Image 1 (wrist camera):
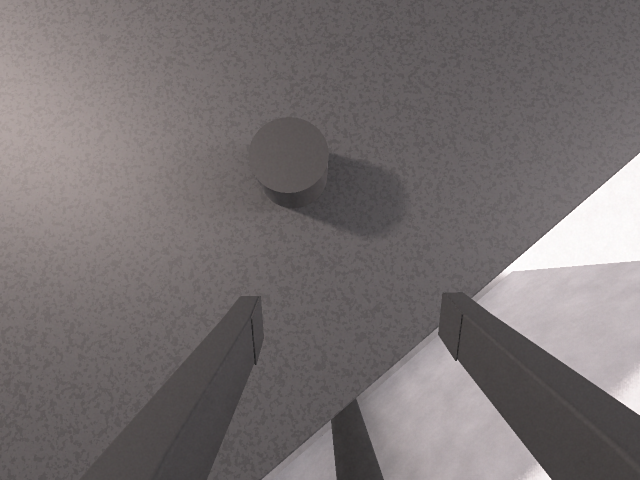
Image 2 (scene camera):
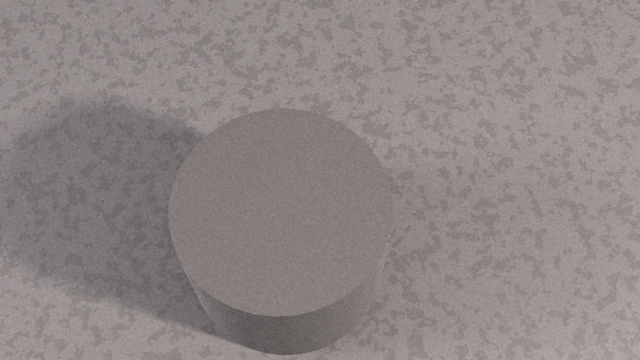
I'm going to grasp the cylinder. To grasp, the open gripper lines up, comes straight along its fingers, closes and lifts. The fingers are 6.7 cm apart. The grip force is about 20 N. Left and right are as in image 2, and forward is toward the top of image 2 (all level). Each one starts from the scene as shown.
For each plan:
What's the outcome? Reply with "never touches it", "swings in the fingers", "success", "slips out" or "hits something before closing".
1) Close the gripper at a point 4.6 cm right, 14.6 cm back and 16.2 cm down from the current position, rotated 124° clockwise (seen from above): hits something before closing
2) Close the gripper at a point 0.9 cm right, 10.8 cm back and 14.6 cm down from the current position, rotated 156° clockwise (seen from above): hits something before closing
